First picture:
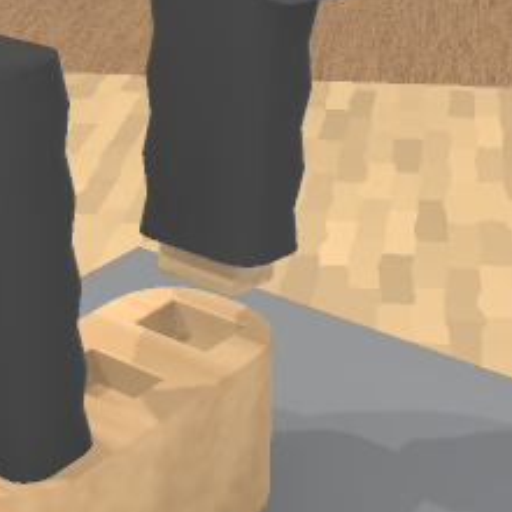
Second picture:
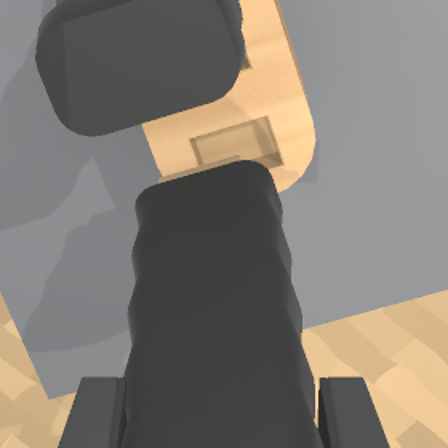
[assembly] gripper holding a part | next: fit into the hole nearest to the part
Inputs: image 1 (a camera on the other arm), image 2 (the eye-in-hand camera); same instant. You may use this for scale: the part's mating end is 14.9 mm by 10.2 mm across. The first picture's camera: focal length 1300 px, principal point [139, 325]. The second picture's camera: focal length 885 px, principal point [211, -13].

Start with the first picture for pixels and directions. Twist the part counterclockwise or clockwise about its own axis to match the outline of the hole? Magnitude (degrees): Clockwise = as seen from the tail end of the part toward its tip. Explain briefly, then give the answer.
Across its tip, its midline runs from [180, 264] to [250, 289]
Matched to the hole, that would run from [180, 264] to [251, 289]
So it's rolled about 1° clockwise
=> 1 degree counterclockwise
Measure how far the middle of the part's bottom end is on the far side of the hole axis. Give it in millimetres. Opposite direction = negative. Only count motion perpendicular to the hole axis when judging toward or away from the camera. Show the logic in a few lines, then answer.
The first picture: tip at [215, 276], hole at [189, 323]
The second picture: tip at [207, 188], hole at [236, 153]
Let g be the gap along the axis, d the offset away from the first picture's camera, and s the offset to the right in the first picture
s ≈ 4.2 mm
In the first picture it looks 7.3 mm out along the axis: 0.87 g + 0.49 d - 0.01 s = 7.3
In the second picture it looks -5.3 mm across the axis (right is positive): 0.81 d - 0.58 s = -5.3
Solving: g = 10.4 mm, d = -3.5 mm
=> -3.5
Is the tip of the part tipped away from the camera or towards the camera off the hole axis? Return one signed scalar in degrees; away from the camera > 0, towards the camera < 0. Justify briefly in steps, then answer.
Tip at [215, 276]
30 mm back along its center line: [226, 88]
If it were straight, that would be at [213, 94]
The difference has a component of 6.6 px away from the camera
At about 2.3 px/mm, that's 6.6 / 2.3 = 2.9 mm
Its tail end leans asin(2.9 / 30) = 6° that way, so its tip points towards the camera
=> -6
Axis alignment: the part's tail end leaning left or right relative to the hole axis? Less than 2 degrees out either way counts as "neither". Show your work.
Tip at [215, 276]
30 mm back along its center line: [226, 88]
If it were straight, that would be at [213, 94]
The difference has a component of 14.3 px right
At about 6.81 px/mm, that's 14.3 / 6.81 = 2.1 mm
Its tail end leans asin(2.1 / 30) = 4° that way, so its tip points left
=> Right
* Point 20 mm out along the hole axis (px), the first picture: [187, 212]
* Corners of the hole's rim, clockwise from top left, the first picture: [133, 322], [174, 298], [245, 324], [205, 350]
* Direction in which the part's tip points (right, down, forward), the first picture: [-0.04, 0.91, 0.41]
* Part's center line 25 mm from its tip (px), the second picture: [213, 285]
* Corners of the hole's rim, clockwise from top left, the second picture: [189, 140], [266, 117], [283, 165], [206, 188]
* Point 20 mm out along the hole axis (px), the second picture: [239, 207]
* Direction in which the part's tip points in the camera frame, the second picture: [-0.04, -0.37, 0.93]
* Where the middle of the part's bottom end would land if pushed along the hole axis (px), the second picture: [208, 161]
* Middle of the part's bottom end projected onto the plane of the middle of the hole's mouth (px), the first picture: [215, 333]
